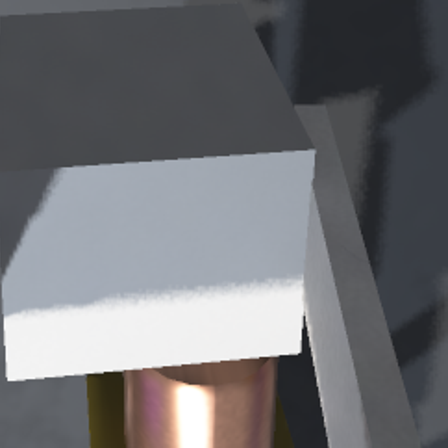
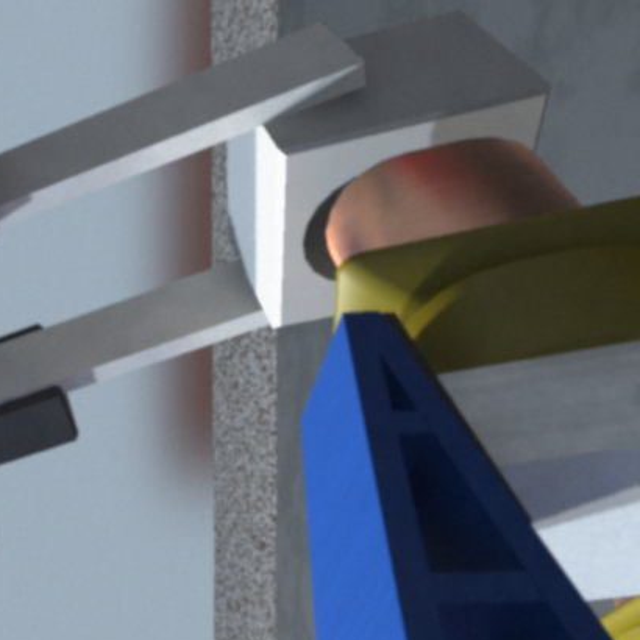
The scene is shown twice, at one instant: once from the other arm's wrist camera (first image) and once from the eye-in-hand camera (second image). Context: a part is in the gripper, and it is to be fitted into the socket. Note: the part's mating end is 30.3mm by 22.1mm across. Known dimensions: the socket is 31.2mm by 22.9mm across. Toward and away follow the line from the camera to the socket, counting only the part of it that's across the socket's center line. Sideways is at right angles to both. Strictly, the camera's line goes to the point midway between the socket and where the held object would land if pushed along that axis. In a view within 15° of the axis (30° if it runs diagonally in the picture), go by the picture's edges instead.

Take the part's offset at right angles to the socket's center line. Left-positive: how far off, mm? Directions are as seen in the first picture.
-9.1 mm

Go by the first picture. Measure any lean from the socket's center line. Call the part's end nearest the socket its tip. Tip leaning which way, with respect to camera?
Away from the camera.

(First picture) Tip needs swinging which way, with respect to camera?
Toward the camera.

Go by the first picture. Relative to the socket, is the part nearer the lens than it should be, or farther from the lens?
Farther
